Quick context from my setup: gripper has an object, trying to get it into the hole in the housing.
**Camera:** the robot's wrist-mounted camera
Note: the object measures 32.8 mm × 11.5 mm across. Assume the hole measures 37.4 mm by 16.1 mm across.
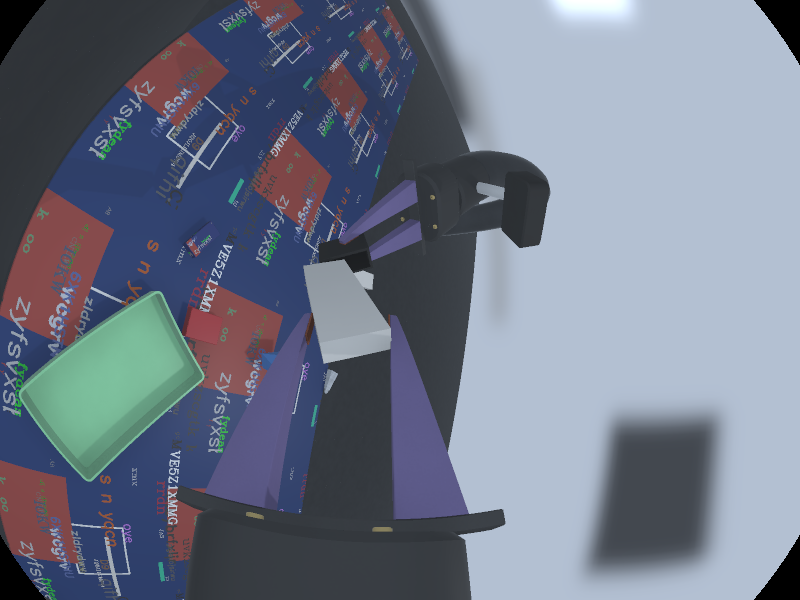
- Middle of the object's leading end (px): (324, 269)
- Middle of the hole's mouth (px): (346, 264)
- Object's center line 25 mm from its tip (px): (329, 280)
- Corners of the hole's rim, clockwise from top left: (322, 262), (366, 250), (370, 266), (327, 278)
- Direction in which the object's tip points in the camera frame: [-0.36, -0.41, 0.84]
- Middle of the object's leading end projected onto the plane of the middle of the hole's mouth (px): (324, 264)
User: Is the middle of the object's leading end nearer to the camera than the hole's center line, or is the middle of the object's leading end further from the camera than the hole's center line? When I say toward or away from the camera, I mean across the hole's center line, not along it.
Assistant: Nearer
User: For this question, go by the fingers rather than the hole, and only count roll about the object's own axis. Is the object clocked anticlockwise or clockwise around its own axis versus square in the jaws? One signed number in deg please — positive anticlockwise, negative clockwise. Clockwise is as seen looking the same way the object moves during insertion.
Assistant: 4
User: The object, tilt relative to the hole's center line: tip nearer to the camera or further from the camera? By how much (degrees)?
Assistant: Further, 12 degrees
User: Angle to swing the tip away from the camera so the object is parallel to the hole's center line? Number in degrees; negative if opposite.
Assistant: -12
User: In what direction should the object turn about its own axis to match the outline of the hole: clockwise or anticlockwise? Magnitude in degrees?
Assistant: Anticlockwise, 11 degrees
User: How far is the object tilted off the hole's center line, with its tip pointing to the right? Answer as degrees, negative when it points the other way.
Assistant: -7
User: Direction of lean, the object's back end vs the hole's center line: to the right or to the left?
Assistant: Right
